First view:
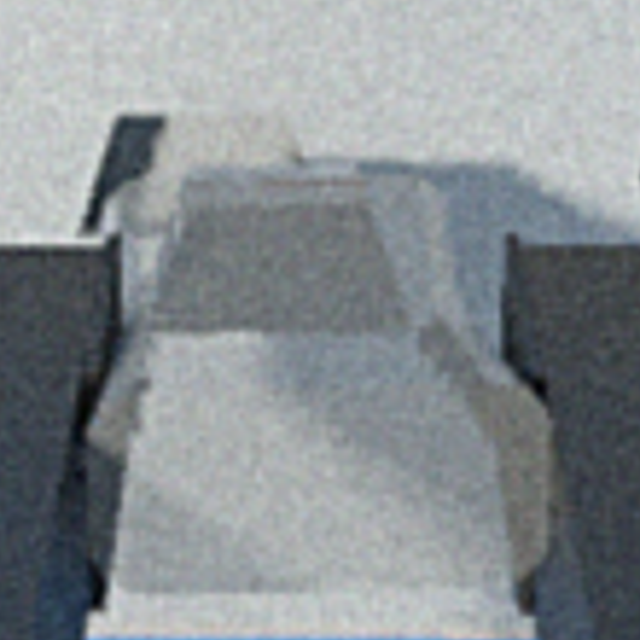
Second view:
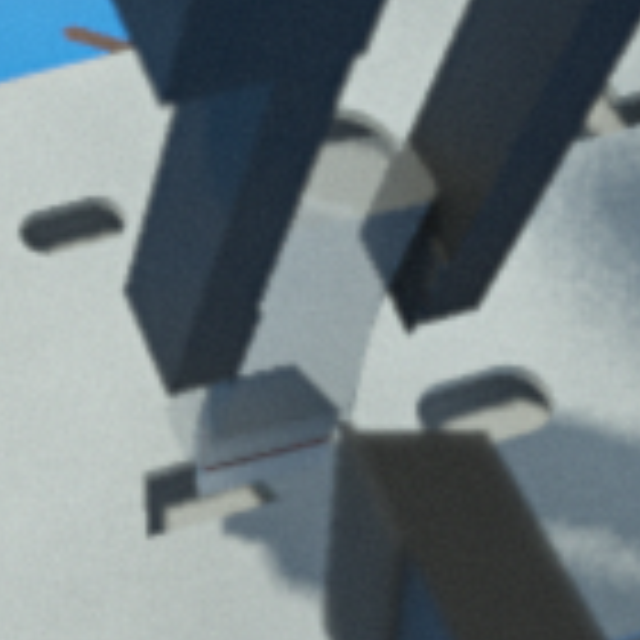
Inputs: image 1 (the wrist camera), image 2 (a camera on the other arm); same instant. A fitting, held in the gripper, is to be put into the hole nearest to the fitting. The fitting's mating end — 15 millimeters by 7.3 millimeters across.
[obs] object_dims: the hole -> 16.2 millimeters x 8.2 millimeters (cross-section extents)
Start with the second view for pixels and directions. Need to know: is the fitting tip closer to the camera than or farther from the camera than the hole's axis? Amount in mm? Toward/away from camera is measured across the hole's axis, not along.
Farther, 1.6 mm
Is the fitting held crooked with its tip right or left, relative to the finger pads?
Left
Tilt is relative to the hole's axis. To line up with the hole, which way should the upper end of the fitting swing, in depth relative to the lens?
Toward the lens
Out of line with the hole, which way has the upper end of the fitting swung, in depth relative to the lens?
Away from the lens
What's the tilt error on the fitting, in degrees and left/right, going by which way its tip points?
2° left
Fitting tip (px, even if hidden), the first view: (271, 221)
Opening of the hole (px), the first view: (202, 176)
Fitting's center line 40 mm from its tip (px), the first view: (313, 451)
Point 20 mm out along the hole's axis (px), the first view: (186, 275)
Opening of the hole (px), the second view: (199, 489)
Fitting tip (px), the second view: (246, 456)
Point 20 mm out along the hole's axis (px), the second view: (221, 390)
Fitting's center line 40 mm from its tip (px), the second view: (319, 217)
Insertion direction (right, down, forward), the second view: [0.00, 0.57, 0.82]
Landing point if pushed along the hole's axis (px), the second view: (239, 486)
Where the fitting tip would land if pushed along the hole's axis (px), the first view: (272, 192)
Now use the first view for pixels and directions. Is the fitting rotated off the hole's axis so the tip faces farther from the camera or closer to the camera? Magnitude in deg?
Farther, 2 degrees
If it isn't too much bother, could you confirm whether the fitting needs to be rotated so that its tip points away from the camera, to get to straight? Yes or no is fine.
No
